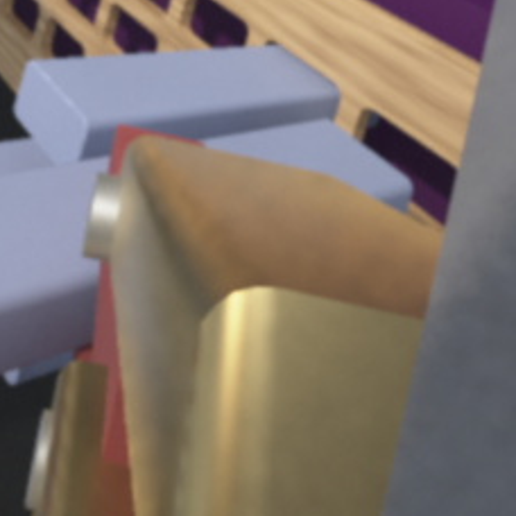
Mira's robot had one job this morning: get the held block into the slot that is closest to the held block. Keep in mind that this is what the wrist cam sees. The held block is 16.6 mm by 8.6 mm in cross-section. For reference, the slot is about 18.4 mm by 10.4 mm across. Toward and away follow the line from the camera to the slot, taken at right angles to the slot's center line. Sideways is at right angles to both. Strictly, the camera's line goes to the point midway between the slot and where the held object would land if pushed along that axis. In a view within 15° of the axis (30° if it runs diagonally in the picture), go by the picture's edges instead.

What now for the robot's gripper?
It's lined up and straight, so guide it straight in.
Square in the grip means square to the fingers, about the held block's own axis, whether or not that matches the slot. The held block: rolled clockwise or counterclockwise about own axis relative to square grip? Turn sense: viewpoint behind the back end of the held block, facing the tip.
clockwise
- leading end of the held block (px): (358, 174)
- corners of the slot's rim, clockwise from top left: (362, 102), (465, 173), (444, 240), (344, 161)
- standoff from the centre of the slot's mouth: 10.2 mm
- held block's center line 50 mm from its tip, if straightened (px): (75, 242)
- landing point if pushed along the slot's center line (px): (398, 165)
